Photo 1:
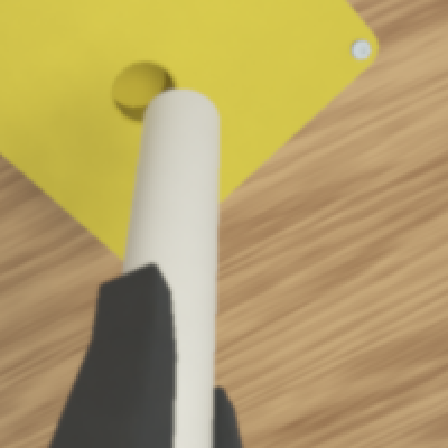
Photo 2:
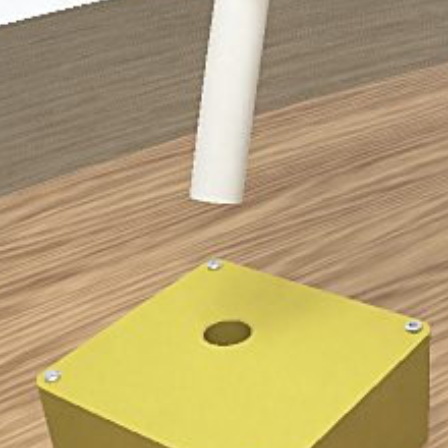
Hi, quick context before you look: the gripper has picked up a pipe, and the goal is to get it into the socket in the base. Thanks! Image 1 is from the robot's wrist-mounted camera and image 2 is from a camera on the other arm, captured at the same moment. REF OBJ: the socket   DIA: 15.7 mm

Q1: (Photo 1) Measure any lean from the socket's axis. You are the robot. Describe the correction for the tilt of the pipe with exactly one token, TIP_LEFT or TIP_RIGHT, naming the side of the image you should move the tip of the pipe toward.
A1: TIP_LEFT
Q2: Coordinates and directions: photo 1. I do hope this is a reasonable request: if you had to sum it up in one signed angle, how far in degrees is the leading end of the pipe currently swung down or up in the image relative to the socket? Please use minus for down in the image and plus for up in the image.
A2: +15°
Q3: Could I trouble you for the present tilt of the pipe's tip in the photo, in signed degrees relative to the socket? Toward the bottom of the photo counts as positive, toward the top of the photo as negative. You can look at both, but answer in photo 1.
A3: -15°
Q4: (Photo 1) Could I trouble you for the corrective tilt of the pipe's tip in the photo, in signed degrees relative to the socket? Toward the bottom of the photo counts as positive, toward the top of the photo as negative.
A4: +15°
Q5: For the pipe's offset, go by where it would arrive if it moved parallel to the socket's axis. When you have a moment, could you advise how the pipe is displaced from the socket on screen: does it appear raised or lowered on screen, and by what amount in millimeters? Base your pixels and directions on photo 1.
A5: Raised, 7 mm
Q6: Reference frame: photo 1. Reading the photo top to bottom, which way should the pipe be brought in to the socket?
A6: Toward the bottom
